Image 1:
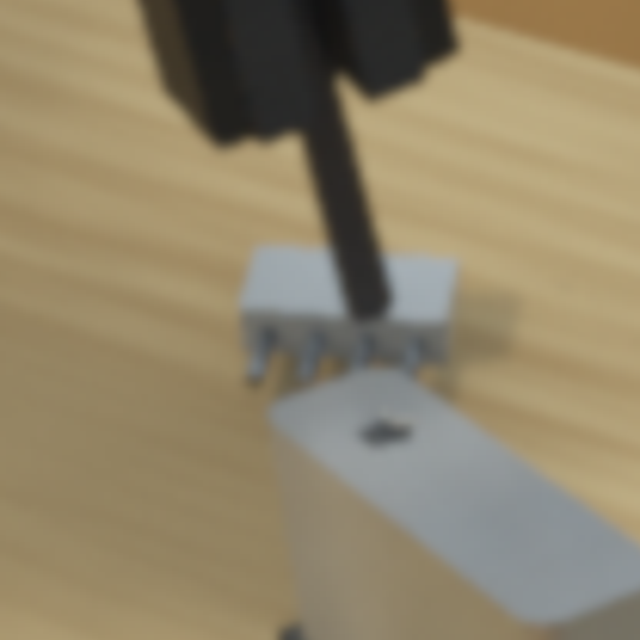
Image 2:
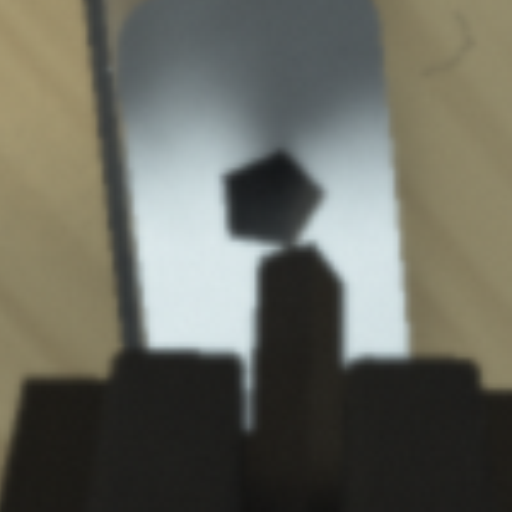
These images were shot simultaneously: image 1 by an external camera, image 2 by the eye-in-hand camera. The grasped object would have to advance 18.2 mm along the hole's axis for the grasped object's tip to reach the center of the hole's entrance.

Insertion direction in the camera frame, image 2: [-0.12, -0.31, 0.94]
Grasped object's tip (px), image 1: [370, 310]
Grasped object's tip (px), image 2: [297, 283]
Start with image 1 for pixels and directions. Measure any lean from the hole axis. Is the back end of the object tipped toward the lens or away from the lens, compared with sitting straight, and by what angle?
Toward the lens, 4°
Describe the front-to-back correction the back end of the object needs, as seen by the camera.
Leaning away from the camera
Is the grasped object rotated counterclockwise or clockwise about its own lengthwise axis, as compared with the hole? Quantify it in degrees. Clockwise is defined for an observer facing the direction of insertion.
Clockwise, 7°
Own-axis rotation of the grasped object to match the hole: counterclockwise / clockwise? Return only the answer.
Counterclockwise
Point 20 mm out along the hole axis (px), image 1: [367, 298]
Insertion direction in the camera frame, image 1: [0.12, 0.86, 0.49]
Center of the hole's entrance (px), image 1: [387, 431]
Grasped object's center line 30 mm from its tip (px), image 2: [291, 466]
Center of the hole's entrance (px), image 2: [270, 201]
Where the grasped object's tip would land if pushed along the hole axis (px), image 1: [388, 430]
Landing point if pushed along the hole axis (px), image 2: [273, 201]
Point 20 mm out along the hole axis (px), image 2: [296, 292]
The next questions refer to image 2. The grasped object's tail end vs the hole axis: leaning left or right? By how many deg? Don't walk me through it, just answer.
Left, 7°
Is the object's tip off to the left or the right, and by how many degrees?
The right, 7°
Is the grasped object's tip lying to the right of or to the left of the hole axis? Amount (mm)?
0 mm
